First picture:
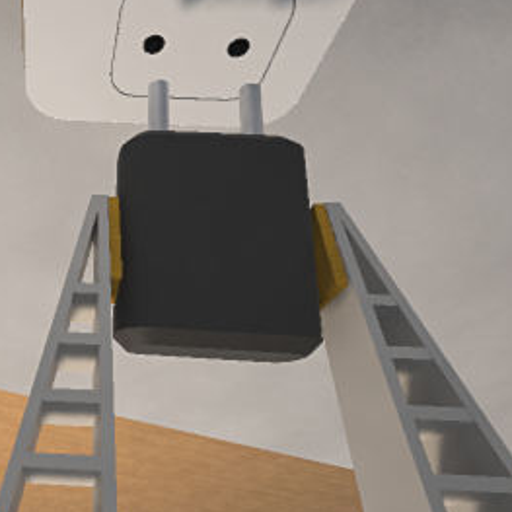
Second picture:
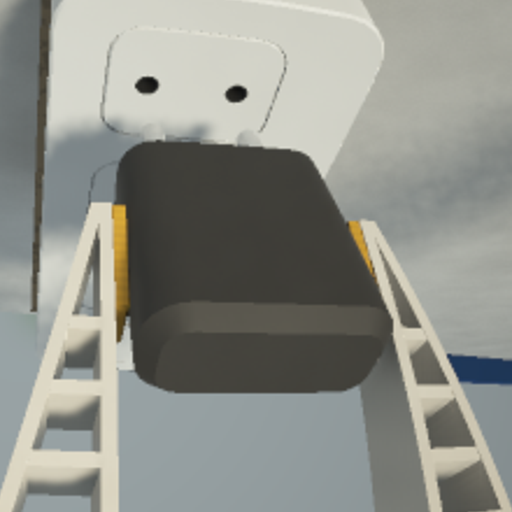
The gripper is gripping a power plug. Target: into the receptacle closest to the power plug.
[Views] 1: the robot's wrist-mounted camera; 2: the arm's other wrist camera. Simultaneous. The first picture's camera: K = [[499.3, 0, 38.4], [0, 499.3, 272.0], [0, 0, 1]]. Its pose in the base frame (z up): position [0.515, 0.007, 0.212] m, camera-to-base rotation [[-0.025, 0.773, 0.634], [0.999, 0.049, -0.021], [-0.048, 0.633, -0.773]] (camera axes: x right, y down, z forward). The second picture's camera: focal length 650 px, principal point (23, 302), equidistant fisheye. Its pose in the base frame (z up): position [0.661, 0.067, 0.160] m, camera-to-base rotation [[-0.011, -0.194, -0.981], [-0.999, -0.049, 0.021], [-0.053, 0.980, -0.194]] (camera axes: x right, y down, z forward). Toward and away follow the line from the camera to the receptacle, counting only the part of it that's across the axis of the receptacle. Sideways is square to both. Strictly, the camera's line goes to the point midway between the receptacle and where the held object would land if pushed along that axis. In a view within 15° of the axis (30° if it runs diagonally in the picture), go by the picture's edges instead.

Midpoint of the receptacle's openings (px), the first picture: (196, 46)
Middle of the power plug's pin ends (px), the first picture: (203, 86)
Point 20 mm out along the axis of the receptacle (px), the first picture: (206, 107)
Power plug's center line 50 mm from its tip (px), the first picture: (211, 317)
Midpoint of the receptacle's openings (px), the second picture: (192, 89)
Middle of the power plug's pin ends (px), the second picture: (199, 134)
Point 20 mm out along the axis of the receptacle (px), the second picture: (205, 159)
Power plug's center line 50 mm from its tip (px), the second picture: (261, 326)
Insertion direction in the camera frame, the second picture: [0.05, -0.86, 0.51]
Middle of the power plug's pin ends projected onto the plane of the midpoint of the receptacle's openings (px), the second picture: (191, 89)
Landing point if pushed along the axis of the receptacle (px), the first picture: (196, 46)
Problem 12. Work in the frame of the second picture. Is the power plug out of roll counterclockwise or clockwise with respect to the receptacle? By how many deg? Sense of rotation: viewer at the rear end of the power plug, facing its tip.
Counterclockwise, 1 degree
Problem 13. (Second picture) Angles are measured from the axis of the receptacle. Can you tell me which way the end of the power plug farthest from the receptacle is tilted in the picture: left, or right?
Right
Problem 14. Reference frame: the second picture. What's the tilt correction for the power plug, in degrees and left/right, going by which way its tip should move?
5° right
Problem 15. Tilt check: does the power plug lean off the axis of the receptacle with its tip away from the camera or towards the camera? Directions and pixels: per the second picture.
Away
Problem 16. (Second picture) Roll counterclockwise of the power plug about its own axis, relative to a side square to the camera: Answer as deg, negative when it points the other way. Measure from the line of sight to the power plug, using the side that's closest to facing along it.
-26
